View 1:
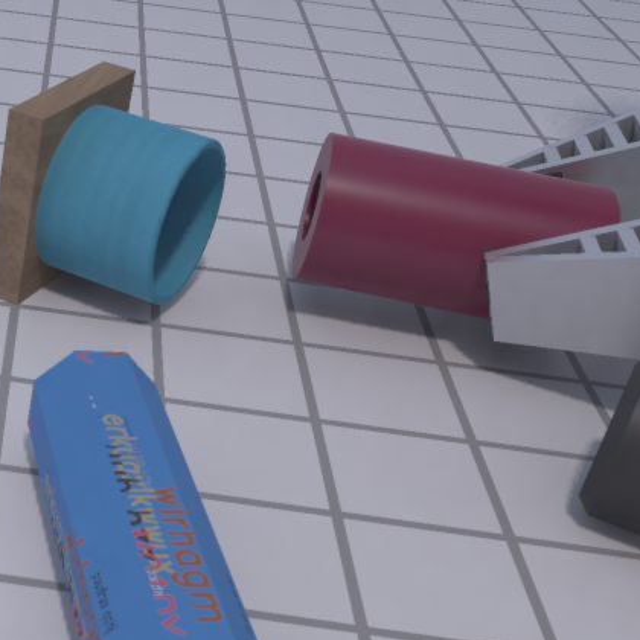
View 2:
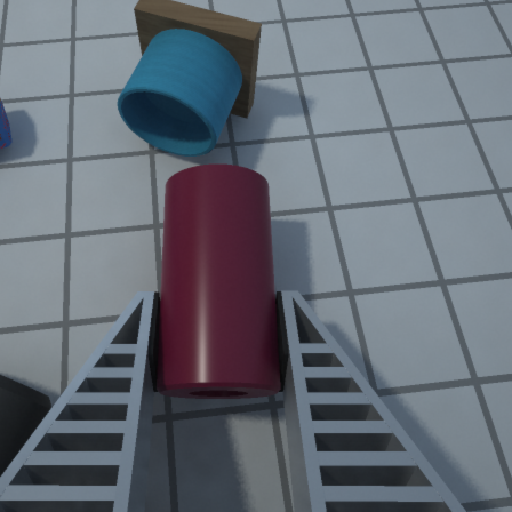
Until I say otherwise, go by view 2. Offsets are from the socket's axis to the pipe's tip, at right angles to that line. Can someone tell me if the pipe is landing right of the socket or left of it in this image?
It's landing right of it.
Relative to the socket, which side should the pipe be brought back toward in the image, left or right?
Left
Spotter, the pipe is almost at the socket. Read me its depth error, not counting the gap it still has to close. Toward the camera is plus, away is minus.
+7 mm
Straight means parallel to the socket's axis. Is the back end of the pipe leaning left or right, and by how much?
Right, 20°
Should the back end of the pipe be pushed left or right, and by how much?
Left, 20°
